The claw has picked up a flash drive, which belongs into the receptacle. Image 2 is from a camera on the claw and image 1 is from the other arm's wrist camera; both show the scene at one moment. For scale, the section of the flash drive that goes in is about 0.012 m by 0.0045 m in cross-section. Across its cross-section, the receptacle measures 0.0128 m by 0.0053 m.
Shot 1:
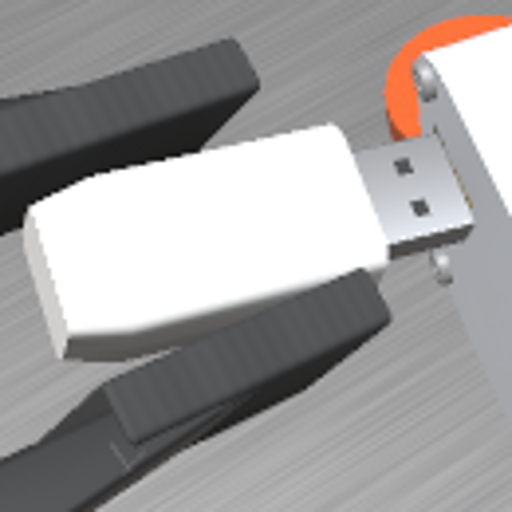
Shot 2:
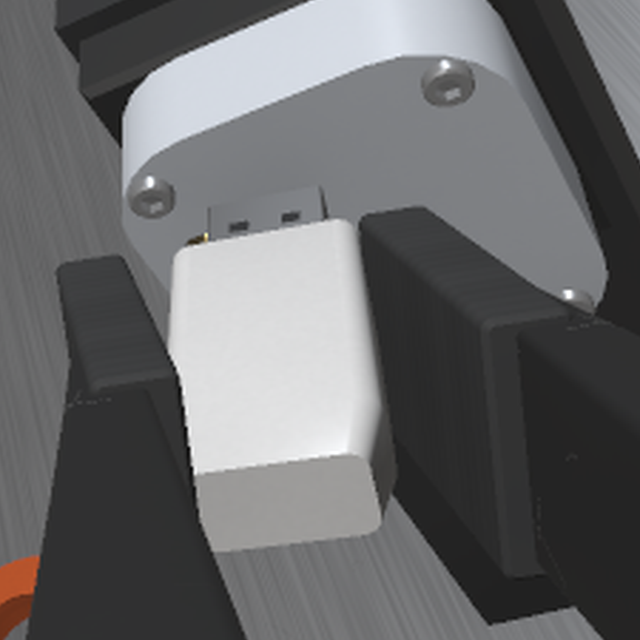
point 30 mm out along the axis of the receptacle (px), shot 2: [265, 458]
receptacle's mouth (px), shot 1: [453, 175]
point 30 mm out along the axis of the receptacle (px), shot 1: [203, 260]
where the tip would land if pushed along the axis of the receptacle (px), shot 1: [464, 181]
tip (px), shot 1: [452, 186]
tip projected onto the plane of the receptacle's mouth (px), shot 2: [267, 203]

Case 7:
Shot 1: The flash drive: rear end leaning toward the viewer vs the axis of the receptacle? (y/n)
yes

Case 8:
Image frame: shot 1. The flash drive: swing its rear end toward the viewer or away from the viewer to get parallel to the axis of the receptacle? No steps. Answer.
away

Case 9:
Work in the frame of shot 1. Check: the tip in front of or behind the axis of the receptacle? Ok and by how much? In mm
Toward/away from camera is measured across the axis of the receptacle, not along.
5.3 mm in front

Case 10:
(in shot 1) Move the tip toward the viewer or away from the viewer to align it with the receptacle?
away
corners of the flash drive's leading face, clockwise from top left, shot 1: [438, 130], [477, 223], [466, 241], [428, 150]
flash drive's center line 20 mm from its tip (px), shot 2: [272, 317]
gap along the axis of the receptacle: 1.5 mm

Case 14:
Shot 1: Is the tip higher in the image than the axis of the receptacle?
no

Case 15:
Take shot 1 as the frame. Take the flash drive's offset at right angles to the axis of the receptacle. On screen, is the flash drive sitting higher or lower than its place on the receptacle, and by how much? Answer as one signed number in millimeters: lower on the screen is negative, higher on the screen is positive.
-1.1 mm
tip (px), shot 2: [268, 212]

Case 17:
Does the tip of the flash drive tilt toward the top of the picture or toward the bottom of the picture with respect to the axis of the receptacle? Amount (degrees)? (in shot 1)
4.9 deg down

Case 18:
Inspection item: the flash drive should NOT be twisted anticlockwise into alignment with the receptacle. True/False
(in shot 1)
False

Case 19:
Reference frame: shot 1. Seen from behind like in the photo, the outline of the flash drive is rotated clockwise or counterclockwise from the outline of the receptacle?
clockwise
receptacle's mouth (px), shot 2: [247, 236]
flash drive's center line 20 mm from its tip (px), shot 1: [287, 225]

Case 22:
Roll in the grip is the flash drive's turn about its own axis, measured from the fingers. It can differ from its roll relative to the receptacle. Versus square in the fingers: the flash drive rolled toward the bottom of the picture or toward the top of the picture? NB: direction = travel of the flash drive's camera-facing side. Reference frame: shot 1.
up

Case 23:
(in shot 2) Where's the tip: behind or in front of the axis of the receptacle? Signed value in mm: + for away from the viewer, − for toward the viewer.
-4.9
